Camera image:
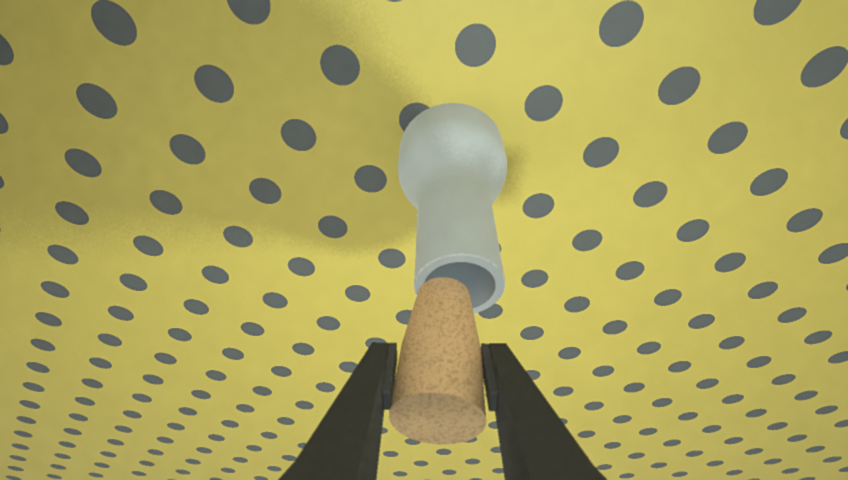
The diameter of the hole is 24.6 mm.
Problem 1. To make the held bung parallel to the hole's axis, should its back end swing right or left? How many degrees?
3° right

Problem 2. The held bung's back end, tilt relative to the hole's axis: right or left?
left

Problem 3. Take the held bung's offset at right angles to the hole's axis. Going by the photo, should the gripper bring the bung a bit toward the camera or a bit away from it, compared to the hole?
A bit toward the camera, 1.8 mm.

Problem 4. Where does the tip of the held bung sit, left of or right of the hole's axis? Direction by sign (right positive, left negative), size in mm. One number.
-5.5

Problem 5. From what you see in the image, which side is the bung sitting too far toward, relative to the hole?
The left

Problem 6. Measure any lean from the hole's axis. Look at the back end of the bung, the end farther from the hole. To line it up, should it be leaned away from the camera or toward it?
Away
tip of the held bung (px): [443, 296]
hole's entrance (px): [459, 287]
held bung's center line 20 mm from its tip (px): [441, 343]
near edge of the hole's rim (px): [458, 261]
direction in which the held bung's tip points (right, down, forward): [0.08, -0.62, 0.78]
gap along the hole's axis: 2.2 mm
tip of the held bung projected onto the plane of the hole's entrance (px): [443, 291]
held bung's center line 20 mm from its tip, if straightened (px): [444, 346]
